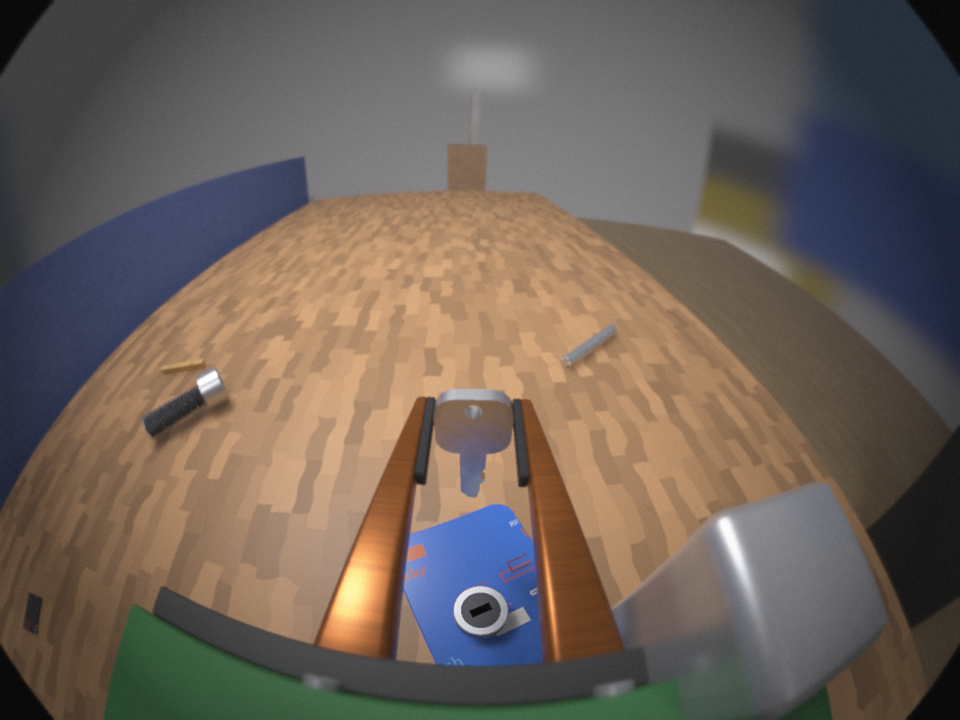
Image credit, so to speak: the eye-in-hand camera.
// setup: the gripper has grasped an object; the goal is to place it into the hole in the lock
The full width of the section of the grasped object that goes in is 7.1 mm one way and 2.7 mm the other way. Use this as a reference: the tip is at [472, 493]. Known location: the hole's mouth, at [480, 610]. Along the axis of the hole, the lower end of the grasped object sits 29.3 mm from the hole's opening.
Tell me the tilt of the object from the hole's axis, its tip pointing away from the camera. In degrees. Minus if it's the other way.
-1
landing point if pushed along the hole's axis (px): [472, 533]
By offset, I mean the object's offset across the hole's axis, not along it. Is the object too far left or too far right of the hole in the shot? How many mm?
Left, 4.6 mm
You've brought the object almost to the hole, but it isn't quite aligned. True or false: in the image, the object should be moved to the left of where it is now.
False
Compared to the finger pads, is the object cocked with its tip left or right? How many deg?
right, 1 deg
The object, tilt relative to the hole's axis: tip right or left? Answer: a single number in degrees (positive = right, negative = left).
1
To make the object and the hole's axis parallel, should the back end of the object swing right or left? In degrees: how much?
right, 1 deg
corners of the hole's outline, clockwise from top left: [468, 610], [488, 602], [492, 609], [472, 617]
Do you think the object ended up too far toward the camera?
No
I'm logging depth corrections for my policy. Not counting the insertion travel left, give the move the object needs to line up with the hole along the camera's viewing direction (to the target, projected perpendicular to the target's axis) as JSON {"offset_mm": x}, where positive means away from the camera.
{"offset_mm": -29.6}
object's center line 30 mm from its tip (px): [473, 425]
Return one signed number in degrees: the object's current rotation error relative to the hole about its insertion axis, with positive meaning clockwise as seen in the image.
26
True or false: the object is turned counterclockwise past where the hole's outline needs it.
False
